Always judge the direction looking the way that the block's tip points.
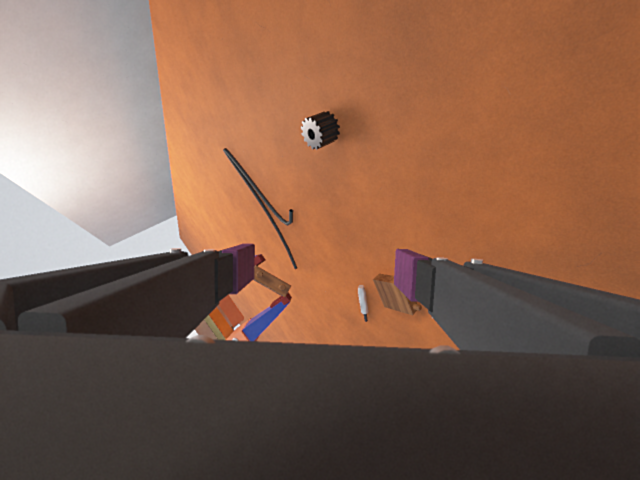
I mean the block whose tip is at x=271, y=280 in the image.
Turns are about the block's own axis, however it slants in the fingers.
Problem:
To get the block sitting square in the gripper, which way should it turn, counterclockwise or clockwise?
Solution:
Counterclockwise
